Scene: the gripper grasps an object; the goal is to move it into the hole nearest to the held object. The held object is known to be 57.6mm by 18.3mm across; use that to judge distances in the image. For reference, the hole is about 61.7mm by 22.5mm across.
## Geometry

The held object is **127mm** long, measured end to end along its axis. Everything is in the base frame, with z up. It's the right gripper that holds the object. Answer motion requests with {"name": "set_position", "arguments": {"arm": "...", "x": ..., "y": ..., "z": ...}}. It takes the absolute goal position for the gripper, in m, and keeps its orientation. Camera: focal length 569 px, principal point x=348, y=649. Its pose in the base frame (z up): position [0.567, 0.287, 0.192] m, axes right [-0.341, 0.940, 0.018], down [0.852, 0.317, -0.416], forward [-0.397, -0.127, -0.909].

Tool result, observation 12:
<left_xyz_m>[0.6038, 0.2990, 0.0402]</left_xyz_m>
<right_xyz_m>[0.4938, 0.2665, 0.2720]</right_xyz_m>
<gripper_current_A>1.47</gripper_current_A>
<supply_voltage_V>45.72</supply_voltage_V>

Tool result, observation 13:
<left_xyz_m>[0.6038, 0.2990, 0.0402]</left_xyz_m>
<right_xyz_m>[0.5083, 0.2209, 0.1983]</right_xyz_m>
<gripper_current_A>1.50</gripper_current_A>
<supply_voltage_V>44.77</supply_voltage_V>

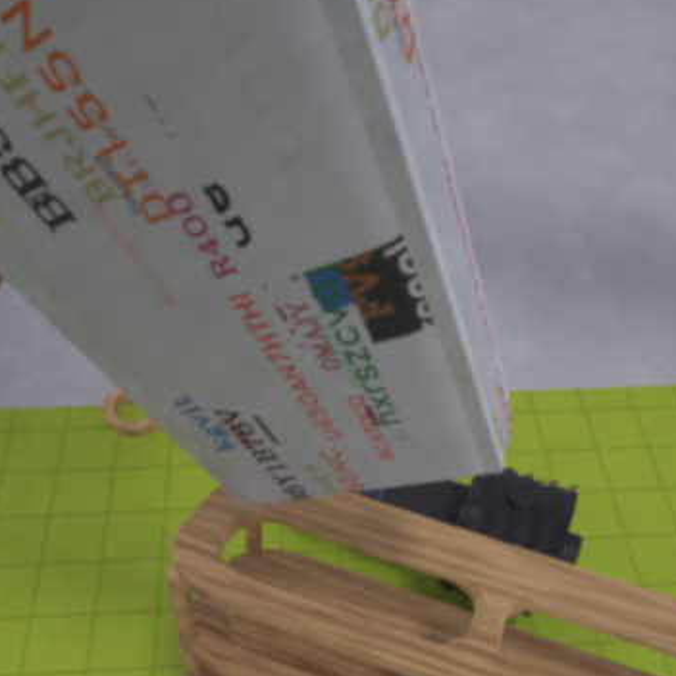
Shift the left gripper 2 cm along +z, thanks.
{"name": "set_position", "arguments": {"arm": "left", "x": 0.6038, "y": 0.2990, "z": 0.0602}}

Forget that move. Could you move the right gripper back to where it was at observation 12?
{"name": "set_position", "arguments": {"arm": "right", "x": 0.4938, "y": 0.2665, "z": 0.2720}}

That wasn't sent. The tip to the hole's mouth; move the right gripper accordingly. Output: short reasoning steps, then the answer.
Now at [0.5083, 0.2209, 0.1983]
Move by [0.0118, 0.0010, -0.0250]
x: 0.5083 + 0.0118 = 0.5201
y: 0.2209 + 0.0010 = 0.2219
z: 0.1983 - 0.0250 = 0.1733
Answer: {"name": "set_position", "arguments": {"arm": "right", "x": 0.5201, "y": 0.2219, "z": 0.1733}}
